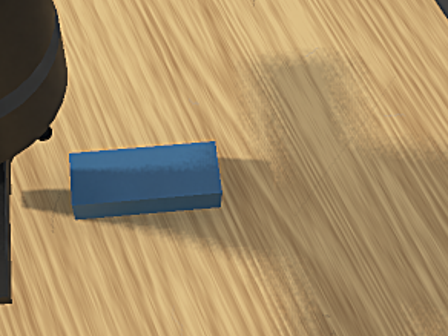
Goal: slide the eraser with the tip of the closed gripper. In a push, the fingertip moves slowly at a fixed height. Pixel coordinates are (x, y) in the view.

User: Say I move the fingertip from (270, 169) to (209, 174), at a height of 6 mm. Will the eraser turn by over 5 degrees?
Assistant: No
